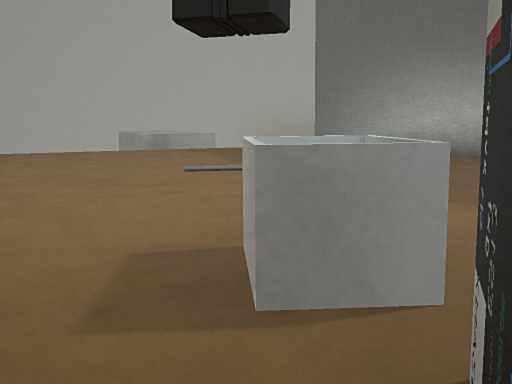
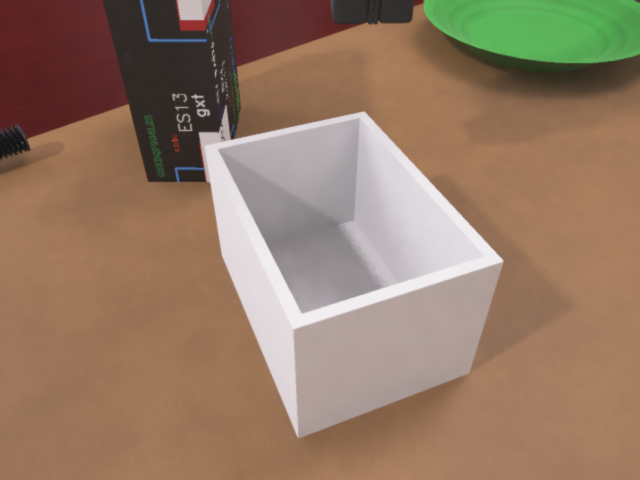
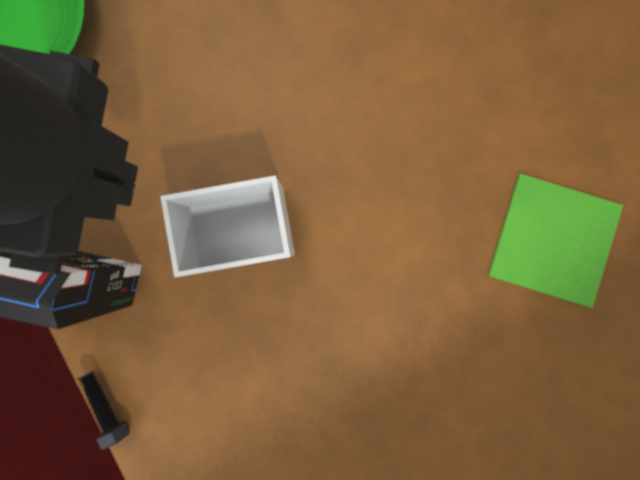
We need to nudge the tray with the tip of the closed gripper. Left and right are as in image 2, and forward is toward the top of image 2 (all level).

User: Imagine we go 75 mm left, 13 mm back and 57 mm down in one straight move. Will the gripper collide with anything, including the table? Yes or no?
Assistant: No
